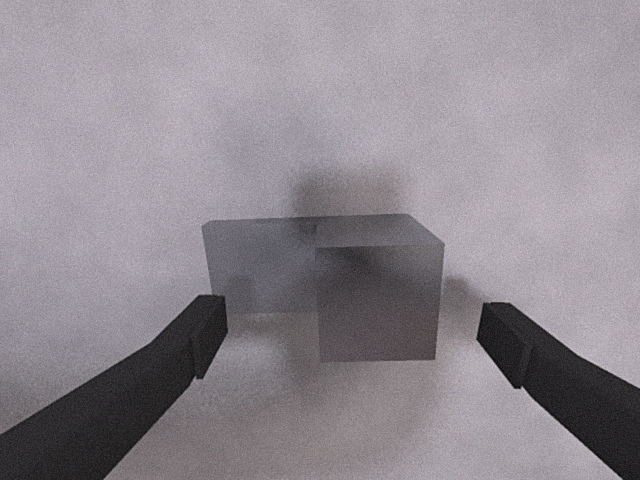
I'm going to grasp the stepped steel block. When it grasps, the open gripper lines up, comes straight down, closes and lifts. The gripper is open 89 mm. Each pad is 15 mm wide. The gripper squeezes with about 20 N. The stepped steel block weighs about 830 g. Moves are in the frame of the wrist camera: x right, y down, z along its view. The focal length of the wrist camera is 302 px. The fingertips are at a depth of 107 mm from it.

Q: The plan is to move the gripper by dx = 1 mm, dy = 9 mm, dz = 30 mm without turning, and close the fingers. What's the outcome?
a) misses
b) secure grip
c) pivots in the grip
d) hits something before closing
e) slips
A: b

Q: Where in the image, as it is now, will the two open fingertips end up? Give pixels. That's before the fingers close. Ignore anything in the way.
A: (248, 317) and (444, 322)
